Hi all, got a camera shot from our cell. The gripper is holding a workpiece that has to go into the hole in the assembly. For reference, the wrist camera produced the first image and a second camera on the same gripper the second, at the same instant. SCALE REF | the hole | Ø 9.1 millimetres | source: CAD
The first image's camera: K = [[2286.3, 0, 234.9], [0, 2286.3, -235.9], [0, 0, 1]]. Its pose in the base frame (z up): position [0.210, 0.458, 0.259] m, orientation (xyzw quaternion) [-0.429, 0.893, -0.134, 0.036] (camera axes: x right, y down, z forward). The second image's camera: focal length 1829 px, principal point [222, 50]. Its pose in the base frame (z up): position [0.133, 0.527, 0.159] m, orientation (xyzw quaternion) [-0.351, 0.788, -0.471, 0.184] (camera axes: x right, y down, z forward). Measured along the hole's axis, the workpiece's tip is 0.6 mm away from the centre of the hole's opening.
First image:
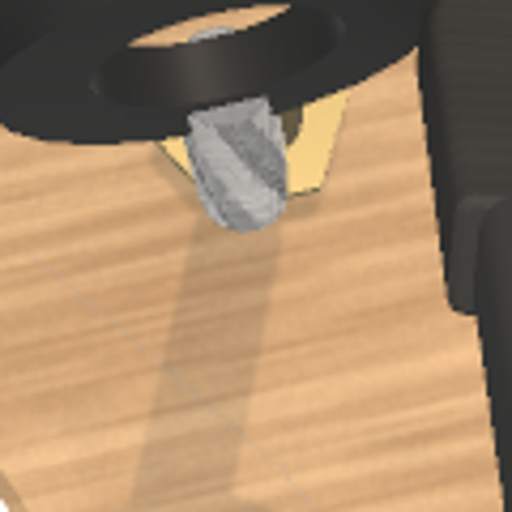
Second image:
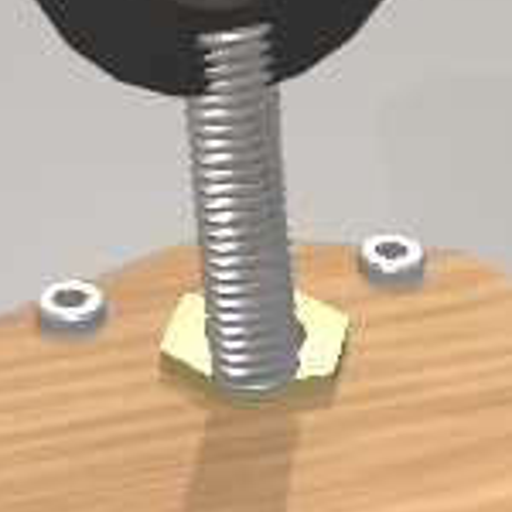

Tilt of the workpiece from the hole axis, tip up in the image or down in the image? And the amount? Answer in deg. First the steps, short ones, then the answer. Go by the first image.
Tip at [244, 188]
30 mm back along its center line: [222, 81]
If it were straight, that would be at [258, 115]
The difference has a component of 34.5 px up in the image
At about 13.27 px/mm, that's 34.5 / 13.27 = 2.6 mm
Its tail end leans asin(2.6 / 30) = 5° that way, so its tip points down in the image
Answer: down, 5°

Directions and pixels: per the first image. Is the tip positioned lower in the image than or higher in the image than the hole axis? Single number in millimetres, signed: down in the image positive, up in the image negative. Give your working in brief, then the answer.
Tip at [244, 188], hole at [251, 112]
Gap along the axis ≈ 0.6 mm
Pushed straight in, it lands at [243, 190]
Its miss has a component of 77.7 px down in the image
Scale that way ≈ 11.41 px/mm
Offset = 77.7 / 11.41 = 6.8 mm
Answer: 6.8

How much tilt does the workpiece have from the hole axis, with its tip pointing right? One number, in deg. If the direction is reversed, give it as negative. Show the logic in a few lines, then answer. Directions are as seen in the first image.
Tip at [244, 188]
30 mm back along its center line: [222, 81]
If it were straight, that would be at [258, 115]
The difference has a component of 36.0 px left
At about 13.44 px/mm, that's 36.0 / 13.44 = 2.7 mm
Its tail end leans asin(2.7 / 30) = 5° that way, so its tip points right
Answer: 5

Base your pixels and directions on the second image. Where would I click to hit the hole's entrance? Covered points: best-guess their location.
[255, 332]

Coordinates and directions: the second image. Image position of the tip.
[255, 370]

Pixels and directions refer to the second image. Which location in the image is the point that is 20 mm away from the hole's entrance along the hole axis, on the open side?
[261, 131]

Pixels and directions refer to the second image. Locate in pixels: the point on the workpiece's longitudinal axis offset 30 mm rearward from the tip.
[227, 39]

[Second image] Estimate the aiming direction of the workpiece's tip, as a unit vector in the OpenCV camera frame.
[0.08, 0.94, 0.34]

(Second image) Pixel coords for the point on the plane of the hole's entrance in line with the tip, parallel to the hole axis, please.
[255, 376]

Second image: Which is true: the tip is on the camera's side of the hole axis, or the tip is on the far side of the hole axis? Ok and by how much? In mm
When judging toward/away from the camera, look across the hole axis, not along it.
camera's side, 6.8 mm

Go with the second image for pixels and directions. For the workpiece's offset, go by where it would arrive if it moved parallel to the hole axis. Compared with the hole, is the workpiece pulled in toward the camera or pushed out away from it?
Pulled in
